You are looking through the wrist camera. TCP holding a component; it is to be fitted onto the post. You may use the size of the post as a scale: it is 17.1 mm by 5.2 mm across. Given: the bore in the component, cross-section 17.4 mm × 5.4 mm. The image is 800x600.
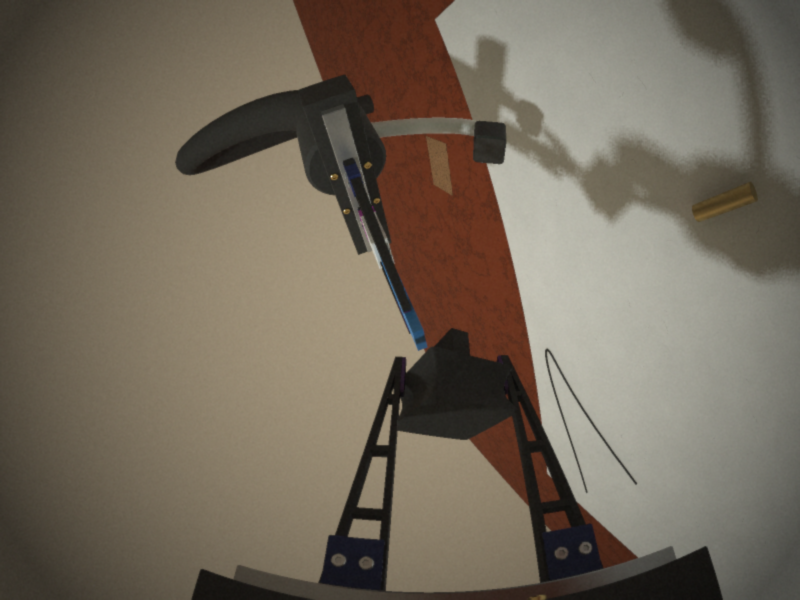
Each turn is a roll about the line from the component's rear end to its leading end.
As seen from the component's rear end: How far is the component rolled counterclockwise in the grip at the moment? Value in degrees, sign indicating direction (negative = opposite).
-26
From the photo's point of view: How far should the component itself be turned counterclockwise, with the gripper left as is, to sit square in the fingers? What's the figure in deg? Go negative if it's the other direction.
26
